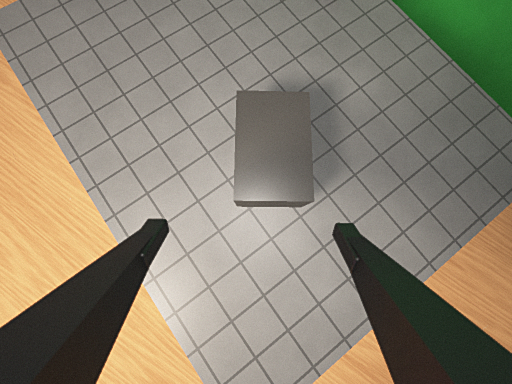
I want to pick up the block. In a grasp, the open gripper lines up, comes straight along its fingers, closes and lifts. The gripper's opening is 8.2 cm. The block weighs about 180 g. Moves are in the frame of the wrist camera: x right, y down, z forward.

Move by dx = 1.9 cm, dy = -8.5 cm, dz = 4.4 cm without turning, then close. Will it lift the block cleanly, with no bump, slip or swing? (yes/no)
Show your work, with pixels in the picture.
Open fingertips: [222, 95] and [336, 99]
Their height above the table: 5.2 cm
Way in: clear.
Between the pads: nothing. They close 1.5 cm short of it.
Answer: no
